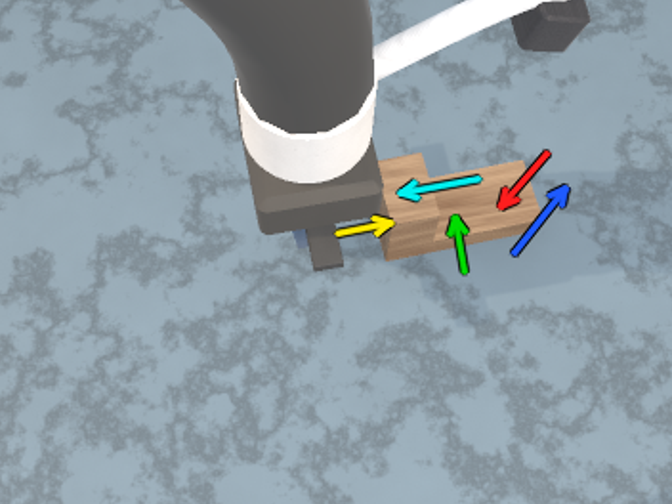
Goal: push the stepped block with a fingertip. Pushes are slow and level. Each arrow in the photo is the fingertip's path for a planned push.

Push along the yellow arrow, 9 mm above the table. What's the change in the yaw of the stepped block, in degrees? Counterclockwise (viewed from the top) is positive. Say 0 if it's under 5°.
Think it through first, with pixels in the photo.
The push goes from (337, 233) to (390, 222).
In the photo, it goes mostly right.
The center of mass is at (436, 207). Projected to the push's height, it's at (434, 213).
The push's line passes through the center of mass.
Pushing right, through the center of mass, slides it with almost no turn.
Answer: 0
